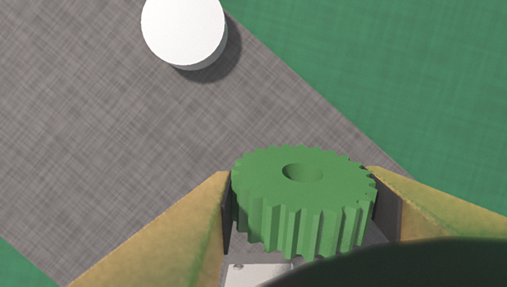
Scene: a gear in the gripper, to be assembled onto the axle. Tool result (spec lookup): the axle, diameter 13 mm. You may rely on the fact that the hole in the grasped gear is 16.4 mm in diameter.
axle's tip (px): (306, 262)
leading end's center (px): (298, 212)
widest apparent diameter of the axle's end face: 31 px
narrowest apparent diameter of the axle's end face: 13 px
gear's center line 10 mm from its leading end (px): (300, 191)
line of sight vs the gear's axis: 55 degrees
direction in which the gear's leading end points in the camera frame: [-0.04, 0.92, 0.39]
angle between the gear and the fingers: 79 degrees
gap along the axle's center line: 23.0 mm
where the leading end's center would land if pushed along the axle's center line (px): (298, 265)
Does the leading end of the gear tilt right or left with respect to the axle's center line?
left
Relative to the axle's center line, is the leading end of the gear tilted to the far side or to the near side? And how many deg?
far side, 19 degrees
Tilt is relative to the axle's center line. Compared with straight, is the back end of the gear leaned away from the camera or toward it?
Toward the camera
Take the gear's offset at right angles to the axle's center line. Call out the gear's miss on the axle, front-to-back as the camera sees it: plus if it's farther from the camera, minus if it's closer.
-4.0 mm
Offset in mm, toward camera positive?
4.0 mm
